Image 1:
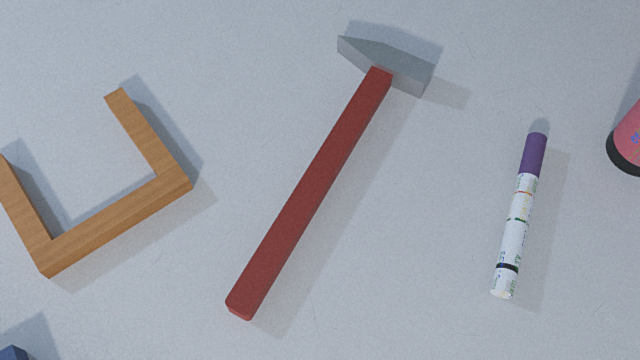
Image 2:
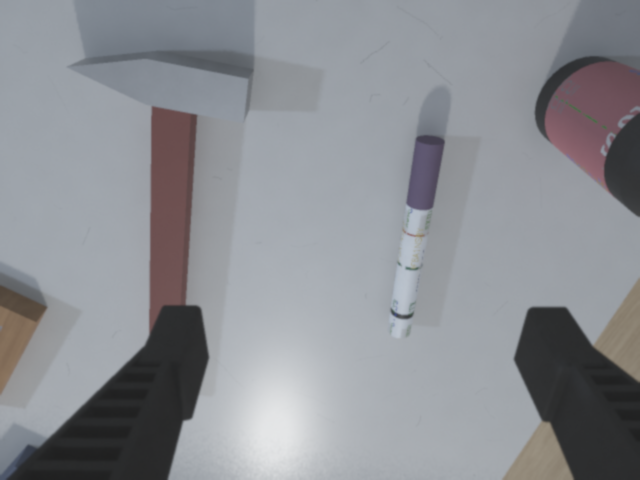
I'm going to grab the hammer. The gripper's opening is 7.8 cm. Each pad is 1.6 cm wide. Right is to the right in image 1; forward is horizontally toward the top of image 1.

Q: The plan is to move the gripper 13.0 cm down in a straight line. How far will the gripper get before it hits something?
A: All the way
